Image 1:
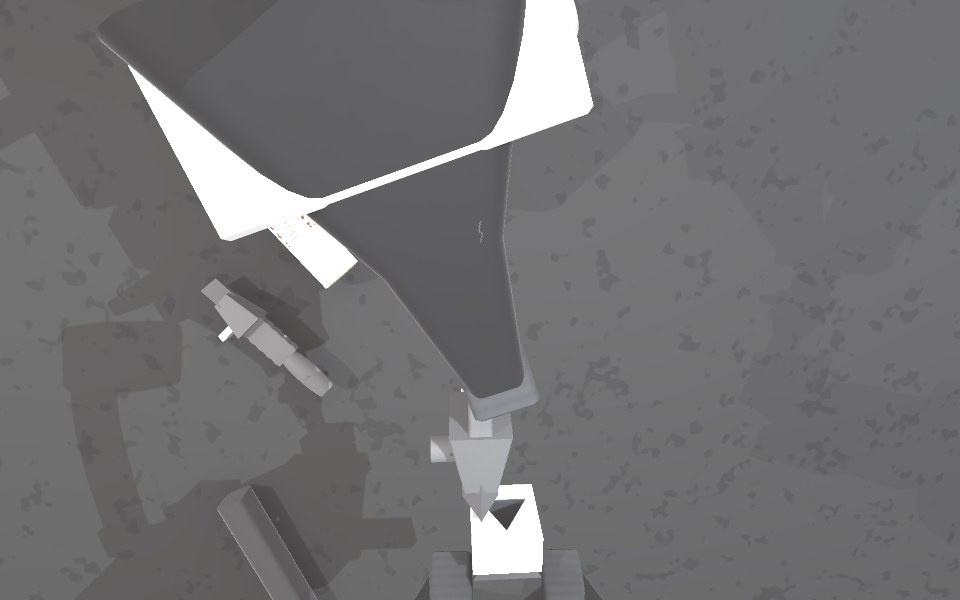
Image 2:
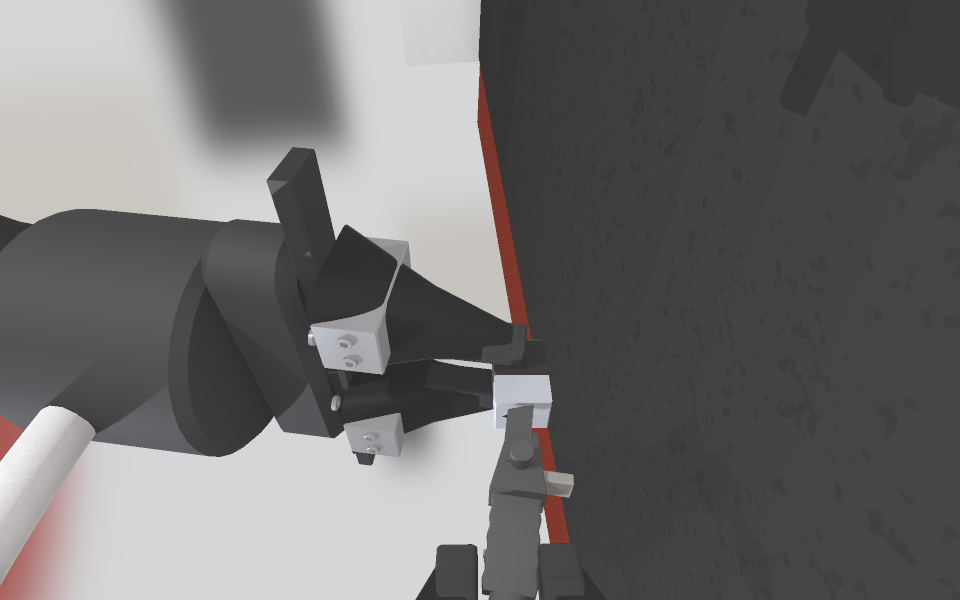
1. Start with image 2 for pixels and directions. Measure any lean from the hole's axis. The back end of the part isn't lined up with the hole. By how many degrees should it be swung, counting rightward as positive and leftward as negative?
+8°
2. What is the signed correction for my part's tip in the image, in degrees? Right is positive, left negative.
-8°
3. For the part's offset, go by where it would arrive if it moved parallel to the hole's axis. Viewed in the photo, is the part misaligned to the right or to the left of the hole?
Right
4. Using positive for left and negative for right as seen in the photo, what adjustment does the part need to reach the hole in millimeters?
+0.7 mm
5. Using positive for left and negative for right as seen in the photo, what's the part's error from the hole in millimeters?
-0.7 mm
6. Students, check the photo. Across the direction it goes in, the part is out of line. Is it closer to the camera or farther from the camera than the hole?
Closer
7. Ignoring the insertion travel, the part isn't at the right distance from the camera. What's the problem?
It's too close to the camera.
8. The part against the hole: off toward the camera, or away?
toward the camera
